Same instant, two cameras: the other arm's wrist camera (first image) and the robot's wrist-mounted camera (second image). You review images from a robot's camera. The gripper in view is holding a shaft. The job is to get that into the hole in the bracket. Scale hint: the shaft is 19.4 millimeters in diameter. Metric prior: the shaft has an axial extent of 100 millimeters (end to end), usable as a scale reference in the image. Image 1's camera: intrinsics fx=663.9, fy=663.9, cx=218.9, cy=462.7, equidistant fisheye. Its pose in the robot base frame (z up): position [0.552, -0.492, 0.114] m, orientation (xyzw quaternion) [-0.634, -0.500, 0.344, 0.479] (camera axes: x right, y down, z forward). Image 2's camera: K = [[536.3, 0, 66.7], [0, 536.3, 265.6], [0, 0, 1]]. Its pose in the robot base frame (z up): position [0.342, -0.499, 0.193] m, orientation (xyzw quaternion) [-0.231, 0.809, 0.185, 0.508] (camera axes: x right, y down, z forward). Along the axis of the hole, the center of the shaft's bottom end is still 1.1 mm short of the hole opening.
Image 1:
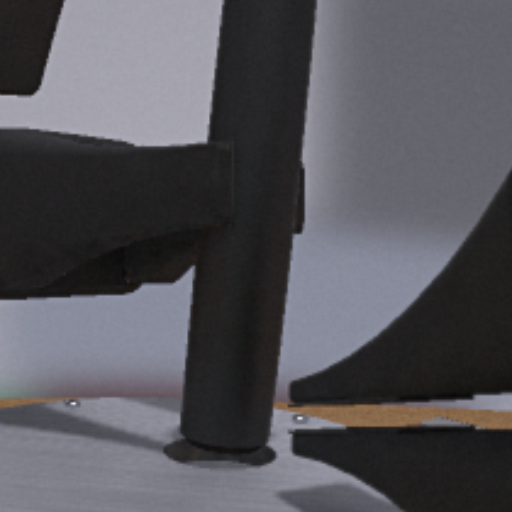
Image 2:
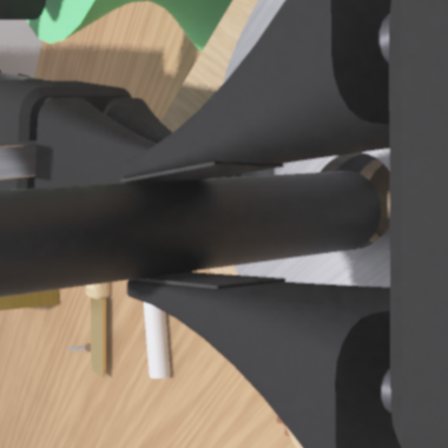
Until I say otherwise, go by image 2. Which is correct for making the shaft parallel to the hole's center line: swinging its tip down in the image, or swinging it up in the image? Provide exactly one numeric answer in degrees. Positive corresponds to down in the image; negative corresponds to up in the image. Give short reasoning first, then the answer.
Tip at (350, 210)
50 mm back along its center line: (179, 226)
If it were straight, that would be at (184, 215)
The difference has a component of 11.1 px down in the image
At about 4.81 px/mm, that's 11.1 / 4.81 = 2.3 mm
Its tail end leans asin(2.3 / 50) = 3° that way, so its tip points up in the image
So: 3

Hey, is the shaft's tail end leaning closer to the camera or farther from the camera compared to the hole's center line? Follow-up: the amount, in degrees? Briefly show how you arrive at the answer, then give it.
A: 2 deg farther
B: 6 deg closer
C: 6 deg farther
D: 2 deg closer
If it were straight, the shaft would be seen about 37° from end-on
It's seen about 39° from end-on
Its tail end leans 39 - 37 = 2° farther from the camera, so its tip points closer to the camera
So: A

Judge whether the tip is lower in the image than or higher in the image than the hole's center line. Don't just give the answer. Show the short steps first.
Tip at (350, 210), hole at (349, 201)
Gap along the axis ≈ 1.1 mm
Pushed straight in, it lands at (353, 210)
Its miss has a component of 8.8 px down in the image
Scale that way ≈ 4.07 px/mm
Offset = 8.8 / 4.07 = 2.2 mm
So: Lower

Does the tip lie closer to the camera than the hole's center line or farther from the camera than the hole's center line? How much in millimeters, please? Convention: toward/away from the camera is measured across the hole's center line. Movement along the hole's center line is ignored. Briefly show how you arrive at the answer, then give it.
Image 2: tip at (350, 210), hole at (349, 201)
Image 1: tip at (223, 443), hole at (219, 451)
Let g be the gap along the axis, d the offset away from image 2's camera, and s the offset downward in image 2
s ≈ 2.2 mm
In image 2 it looks -0.2 mm out along the axis: 0.61 g + 0.79 d - 0.01 s = -0.2
In image 1 it looks 1.8 mm out along the axis: 0.96 g - 0.2 d + 0.21 s = 1.8
Solving: g = 1.2 mm, d = -1.1 mm
So: 1.1 mm closer

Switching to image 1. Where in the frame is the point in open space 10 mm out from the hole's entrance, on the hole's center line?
(222, 405)

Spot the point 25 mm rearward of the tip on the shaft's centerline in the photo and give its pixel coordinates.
(235, 327)

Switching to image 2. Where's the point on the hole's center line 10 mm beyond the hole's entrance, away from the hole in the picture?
(321, 202)

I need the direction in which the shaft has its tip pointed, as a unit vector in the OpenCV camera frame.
[0.92, -0.11, 0.38]

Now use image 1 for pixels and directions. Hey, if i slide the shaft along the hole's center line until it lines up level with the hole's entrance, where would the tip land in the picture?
(223, 448)

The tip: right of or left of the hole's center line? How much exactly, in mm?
0.7 mm right
